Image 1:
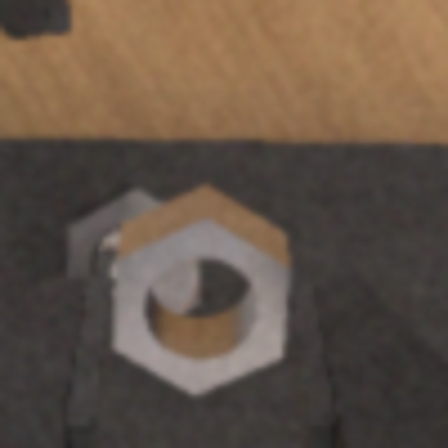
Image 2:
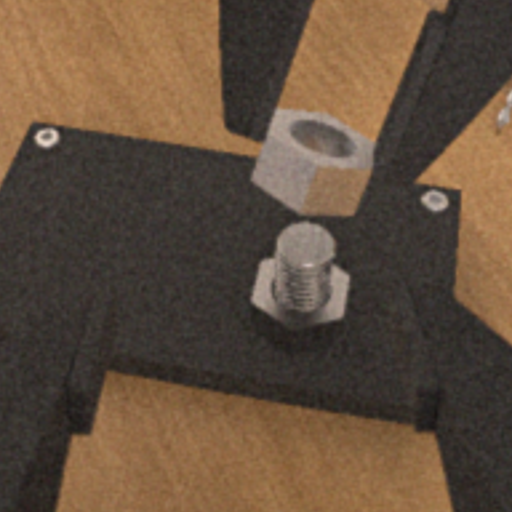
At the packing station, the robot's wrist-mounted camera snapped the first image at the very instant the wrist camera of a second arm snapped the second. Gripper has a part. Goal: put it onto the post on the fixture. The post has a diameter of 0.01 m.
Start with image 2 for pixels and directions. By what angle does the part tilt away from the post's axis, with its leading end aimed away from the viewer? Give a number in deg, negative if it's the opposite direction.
-18

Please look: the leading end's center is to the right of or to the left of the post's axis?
left

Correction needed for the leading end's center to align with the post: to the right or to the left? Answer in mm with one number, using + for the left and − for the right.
-1.3

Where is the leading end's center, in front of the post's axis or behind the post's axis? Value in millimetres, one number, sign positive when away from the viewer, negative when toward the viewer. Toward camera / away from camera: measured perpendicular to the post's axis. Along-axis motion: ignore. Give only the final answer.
-3.4

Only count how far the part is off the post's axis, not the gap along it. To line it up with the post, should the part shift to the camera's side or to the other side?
the other side

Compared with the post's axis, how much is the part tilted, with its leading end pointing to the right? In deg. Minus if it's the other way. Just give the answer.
-13

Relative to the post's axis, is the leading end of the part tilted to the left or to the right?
left
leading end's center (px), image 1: (200, 269)
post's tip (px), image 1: (155, 280)
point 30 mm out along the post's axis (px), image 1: (221, 327)
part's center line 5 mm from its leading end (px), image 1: (200, 292)
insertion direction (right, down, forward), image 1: [-0.23, -0.04, 0.97]
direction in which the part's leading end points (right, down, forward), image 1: [0.00, -0.34, 0.94]
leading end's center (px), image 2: (304, 185)
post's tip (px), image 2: (306, 243)
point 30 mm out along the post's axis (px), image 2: (321, 109)
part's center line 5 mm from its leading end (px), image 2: (315, 158)
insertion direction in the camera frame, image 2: [-0.04, 0.69, 0.72]
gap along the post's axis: 17.2 mm
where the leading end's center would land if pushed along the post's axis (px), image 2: (296, 258)
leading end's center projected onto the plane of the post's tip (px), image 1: (164, 249)

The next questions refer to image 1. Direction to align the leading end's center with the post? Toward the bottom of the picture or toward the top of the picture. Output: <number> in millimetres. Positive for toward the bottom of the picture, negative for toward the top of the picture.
3.5

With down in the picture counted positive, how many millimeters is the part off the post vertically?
-3.5 mm
